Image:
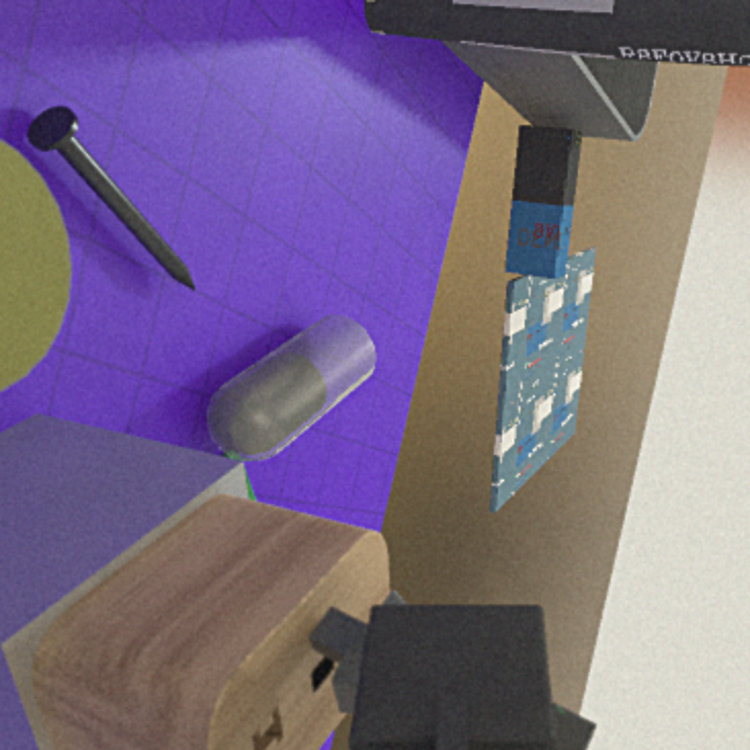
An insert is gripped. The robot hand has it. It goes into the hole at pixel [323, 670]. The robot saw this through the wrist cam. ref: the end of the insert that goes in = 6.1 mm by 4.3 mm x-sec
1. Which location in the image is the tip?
[321, 627]

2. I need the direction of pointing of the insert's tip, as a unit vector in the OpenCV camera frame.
[-0.88, -0.40, 0.26]

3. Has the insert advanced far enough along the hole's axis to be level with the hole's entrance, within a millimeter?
Yes

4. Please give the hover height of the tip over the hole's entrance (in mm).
1

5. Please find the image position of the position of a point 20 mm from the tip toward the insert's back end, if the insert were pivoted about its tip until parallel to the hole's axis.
[443, 663]

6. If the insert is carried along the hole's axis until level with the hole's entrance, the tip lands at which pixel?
[316, 625]

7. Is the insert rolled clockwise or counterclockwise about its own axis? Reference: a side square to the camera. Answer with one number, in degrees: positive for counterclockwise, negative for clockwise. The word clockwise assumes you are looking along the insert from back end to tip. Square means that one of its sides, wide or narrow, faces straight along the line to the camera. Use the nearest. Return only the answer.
-21

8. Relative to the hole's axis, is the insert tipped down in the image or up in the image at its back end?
Down

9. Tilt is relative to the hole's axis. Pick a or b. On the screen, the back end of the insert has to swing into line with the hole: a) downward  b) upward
b

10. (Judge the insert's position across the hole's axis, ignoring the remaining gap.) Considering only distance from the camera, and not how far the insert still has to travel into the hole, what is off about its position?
It is too close to the camera

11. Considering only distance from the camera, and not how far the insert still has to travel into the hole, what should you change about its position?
Move it farther from the camera

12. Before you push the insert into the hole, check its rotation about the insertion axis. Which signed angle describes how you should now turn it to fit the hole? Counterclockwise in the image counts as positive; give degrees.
-19°

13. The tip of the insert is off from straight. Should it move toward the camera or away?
away

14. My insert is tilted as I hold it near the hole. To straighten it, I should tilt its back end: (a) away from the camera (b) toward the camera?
b

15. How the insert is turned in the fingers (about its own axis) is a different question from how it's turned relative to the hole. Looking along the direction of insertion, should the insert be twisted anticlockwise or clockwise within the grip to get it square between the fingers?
clockwise
